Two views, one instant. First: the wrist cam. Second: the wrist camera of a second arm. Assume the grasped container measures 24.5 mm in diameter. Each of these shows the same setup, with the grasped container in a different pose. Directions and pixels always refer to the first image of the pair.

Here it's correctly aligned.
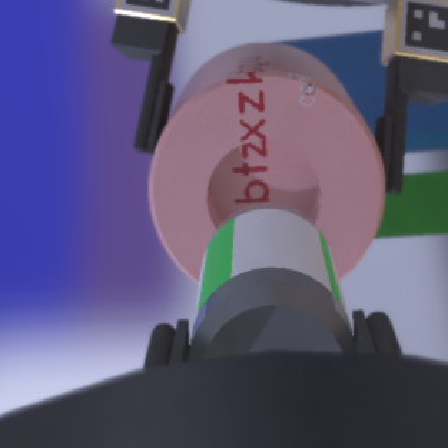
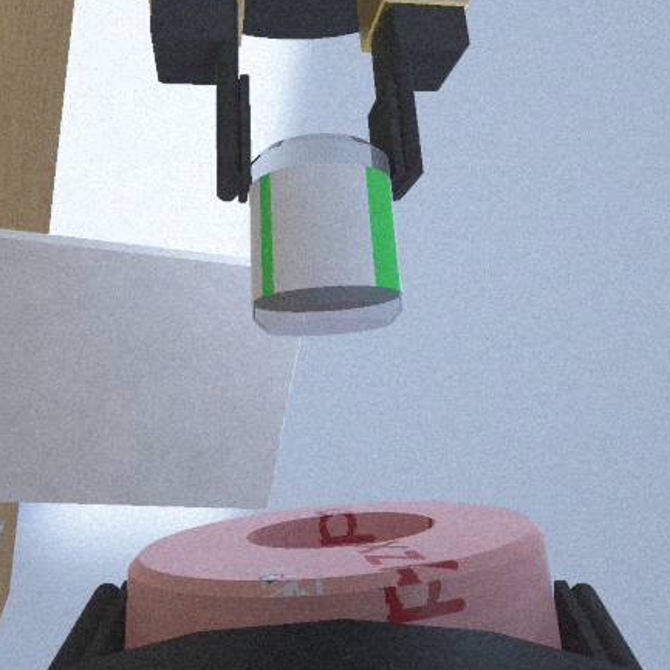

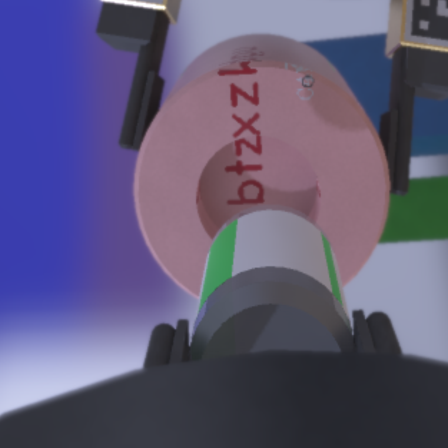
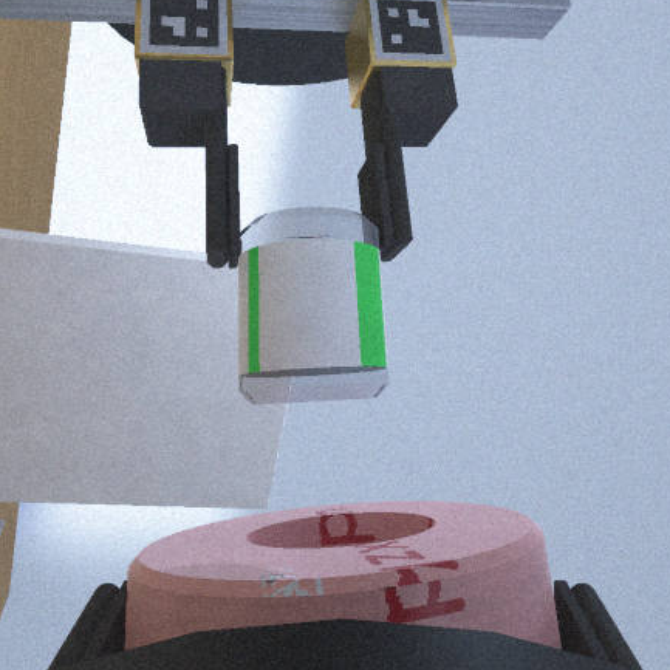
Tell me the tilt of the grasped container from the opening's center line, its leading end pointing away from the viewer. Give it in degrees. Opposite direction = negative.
0.5

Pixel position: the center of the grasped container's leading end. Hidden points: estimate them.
(271, 264)

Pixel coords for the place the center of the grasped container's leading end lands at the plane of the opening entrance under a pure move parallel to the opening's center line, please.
(269, 220)

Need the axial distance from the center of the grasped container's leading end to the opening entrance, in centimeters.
1.8 cm

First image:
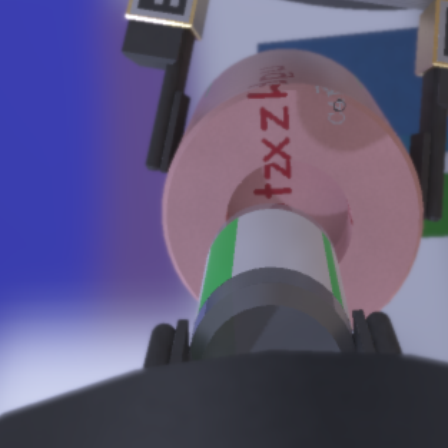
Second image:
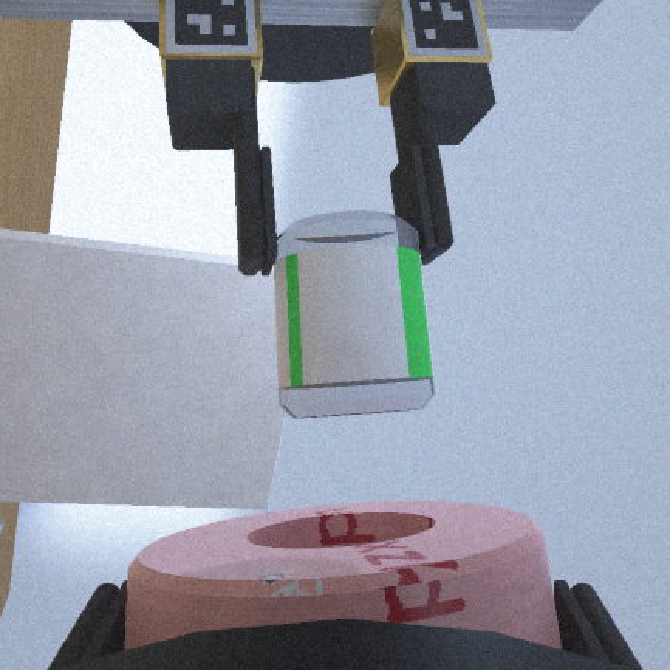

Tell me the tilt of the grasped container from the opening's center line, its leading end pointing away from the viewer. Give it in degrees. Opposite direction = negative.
0.3

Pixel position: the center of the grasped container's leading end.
(271, 262)

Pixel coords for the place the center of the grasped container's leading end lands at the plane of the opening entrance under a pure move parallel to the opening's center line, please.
(271, 223)

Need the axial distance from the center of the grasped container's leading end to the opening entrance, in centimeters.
1.5 cm

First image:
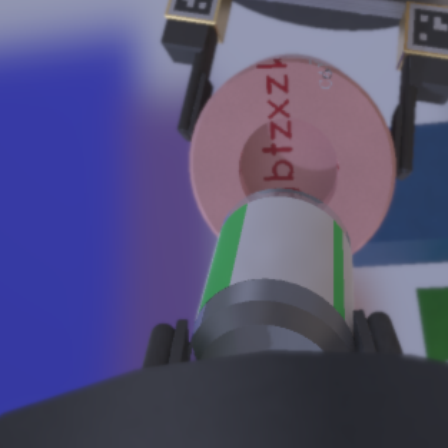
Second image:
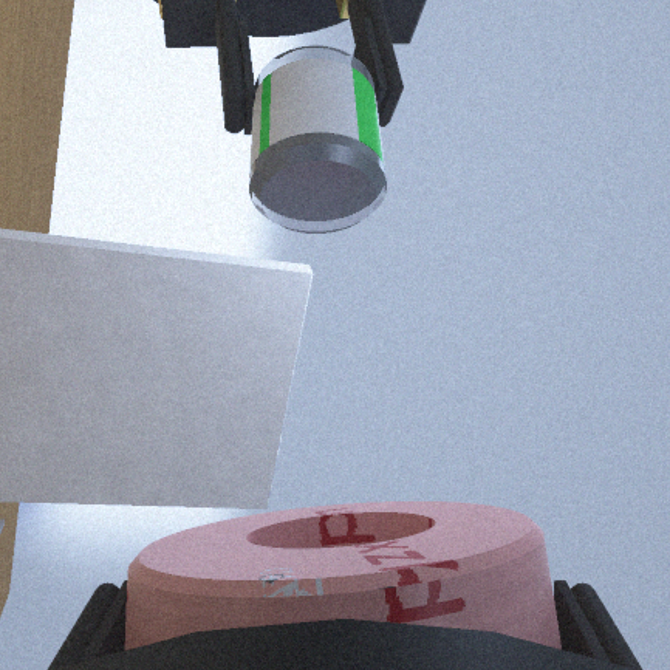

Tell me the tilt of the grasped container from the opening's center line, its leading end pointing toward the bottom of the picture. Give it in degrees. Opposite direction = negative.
-20.5

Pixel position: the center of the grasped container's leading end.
(285, 240)

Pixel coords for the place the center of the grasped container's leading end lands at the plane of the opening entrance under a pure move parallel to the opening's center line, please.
(289, 177)

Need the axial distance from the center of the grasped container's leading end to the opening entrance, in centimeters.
5.1 cm
